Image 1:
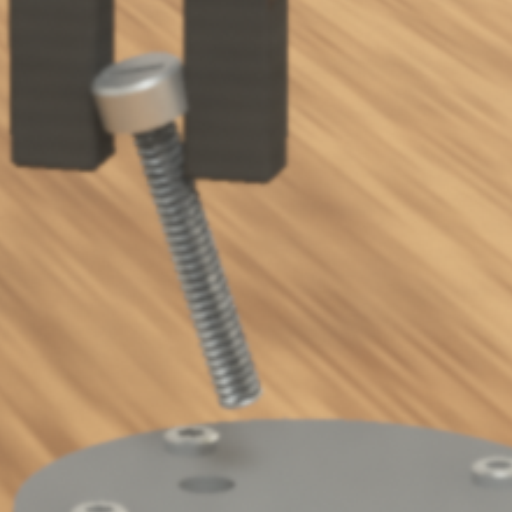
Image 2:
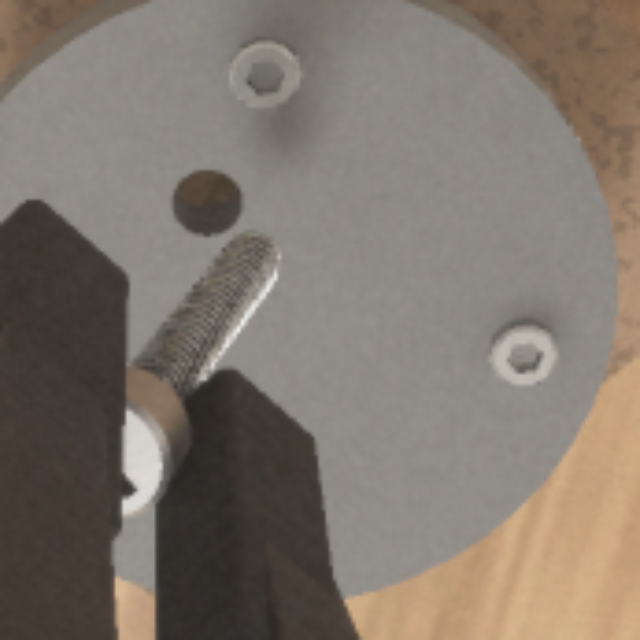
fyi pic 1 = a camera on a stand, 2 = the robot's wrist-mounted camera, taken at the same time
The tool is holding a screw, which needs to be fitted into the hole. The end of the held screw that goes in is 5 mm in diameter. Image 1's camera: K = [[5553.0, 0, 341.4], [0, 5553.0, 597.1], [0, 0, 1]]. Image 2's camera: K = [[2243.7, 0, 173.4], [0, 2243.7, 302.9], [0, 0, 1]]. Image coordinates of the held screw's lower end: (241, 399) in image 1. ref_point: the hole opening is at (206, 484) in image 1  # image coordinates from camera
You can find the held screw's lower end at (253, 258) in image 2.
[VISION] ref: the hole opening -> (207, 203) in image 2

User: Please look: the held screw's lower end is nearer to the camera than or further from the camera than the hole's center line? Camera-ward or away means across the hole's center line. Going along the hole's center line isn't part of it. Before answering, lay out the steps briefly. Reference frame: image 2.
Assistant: Image 2: tip at (253, 258), hole at (207, 203)
Image 1: tip at (241, 399), hole at (206, 484)
Let g be the gap along the axis, d the offset away from image 2's camera, and s the offset to the right in image 2
s ≈ 3.5 mm
In image 2 it looks 4.7 mm out along the axis: 0.38 g + 0.92 d - 0.02 s = 4.7
In image 1 it looks 8.9 mm out along the axis: 0.95 g - 0.26 d + 0.17 s = 8.9
Solving: g = 9.1 mm, d = 1.4 mm
Answer: further
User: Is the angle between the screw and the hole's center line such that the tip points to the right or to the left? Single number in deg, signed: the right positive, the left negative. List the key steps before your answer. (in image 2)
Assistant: Tip at (253, 258)
30 mm back along its center line: (137, 409)
If it were straight, that would be at (270, 435)
The difference has a component of 130.8 px to the left
At about 14.54 px/mm, that's 130.8 / 14.54 = 9.0 mm
Its back end leans asin(9.0 / 30) = 17° that way, so its tip points to the right
Answer: +17
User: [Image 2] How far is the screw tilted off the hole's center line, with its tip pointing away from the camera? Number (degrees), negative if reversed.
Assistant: +4
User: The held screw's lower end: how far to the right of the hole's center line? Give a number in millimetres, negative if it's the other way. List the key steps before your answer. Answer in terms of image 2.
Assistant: Tip at (253, 258), hole at (207, 203)
Gap along the axis ≈ 9.1 mm
Pushed straight in, it lands at (249, 215)
Its miss has a component of 41.4 px to the right
Scale that way ≈ 11.87 px/mm
Offset = 41.4 / 11.87 = 3.5 mm
Answer: +3.5
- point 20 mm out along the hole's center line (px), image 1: (206, 300)
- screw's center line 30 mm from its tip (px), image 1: (157, 140)
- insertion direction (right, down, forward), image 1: [-0.01, 0.95, 0.33]
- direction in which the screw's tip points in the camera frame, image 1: [0.28, 0.86, 0.42]
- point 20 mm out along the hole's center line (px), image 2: (212, 303)
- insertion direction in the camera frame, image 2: [-0.01, -0.42, 0.91]
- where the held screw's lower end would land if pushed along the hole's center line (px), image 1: (241, 482)
